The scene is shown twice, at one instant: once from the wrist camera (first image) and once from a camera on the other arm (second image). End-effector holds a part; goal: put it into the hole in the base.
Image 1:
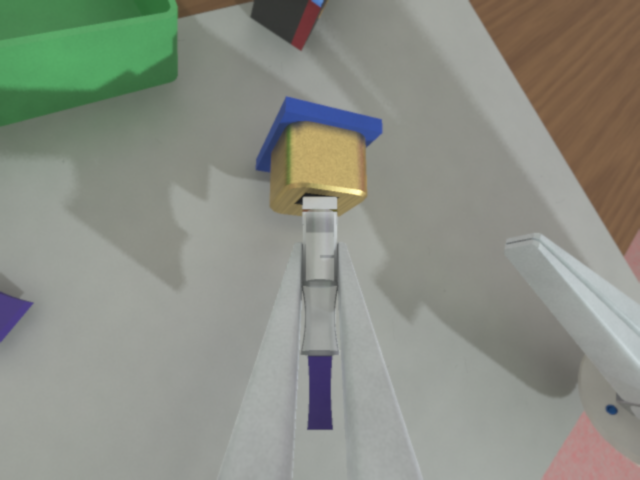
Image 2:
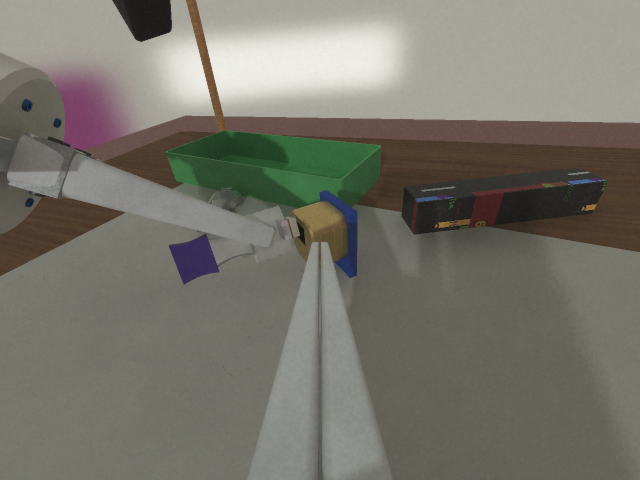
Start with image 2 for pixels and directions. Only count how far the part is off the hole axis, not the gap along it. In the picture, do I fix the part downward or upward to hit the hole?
Fix it downward in the picture.

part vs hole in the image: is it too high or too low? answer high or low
high

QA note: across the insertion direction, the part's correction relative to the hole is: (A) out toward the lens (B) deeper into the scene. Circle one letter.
B
